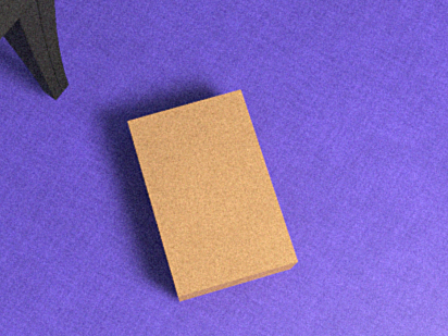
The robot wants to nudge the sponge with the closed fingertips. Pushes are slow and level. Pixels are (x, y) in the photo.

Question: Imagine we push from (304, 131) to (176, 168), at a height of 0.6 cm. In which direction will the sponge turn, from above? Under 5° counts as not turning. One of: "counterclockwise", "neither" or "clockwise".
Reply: counterclockwise

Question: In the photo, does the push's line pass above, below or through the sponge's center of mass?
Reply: Above it

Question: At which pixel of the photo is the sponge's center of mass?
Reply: (210, 195)

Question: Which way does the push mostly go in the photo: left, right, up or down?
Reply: left
